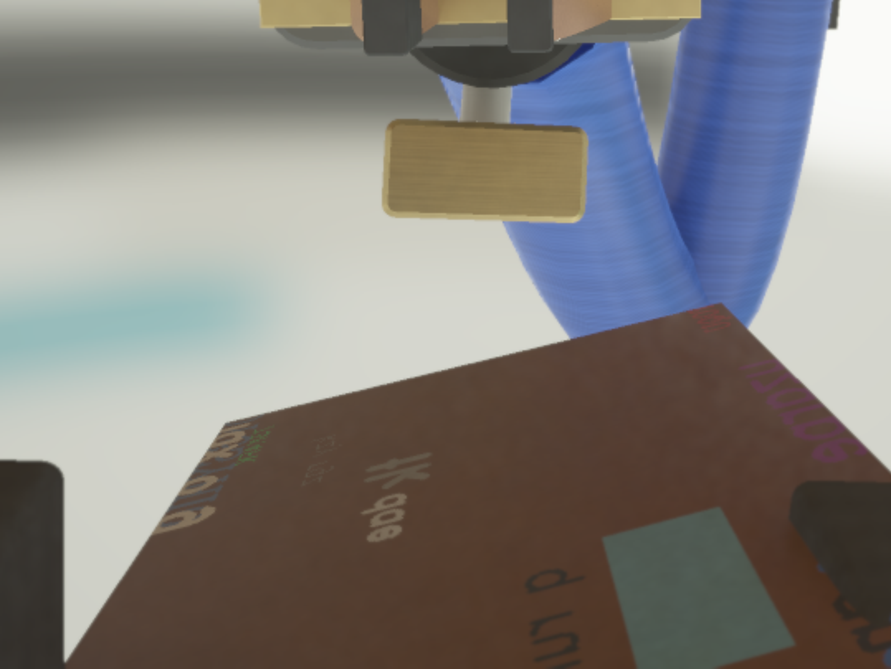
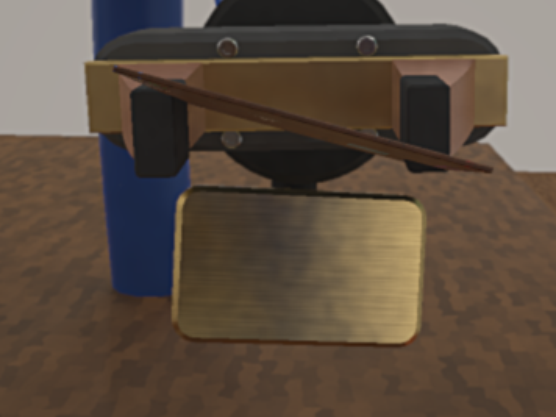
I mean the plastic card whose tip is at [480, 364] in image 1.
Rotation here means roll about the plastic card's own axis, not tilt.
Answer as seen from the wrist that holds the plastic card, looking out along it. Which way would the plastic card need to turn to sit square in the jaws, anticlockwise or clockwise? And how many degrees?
clockwise, 16°

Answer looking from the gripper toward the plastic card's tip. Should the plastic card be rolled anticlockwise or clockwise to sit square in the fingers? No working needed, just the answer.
clockwise

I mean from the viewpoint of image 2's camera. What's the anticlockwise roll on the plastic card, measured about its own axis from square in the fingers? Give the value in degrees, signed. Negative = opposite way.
-16

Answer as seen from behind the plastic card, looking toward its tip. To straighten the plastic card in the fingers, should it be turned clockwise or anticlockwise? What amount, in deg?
clockwise, 16°

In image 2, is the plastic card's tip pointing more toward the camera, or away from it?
toward
